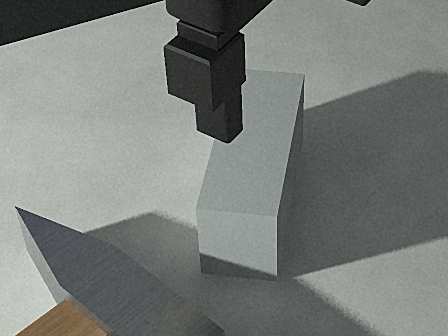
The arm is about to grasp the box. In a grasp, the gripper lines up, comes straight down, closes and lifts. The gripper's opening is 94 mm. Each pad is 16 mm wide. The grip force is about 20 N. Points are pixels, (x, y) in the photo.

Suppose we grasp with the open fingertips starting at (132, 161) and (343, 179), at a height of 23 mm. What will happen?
It's held firmly, and lifts cleanly.
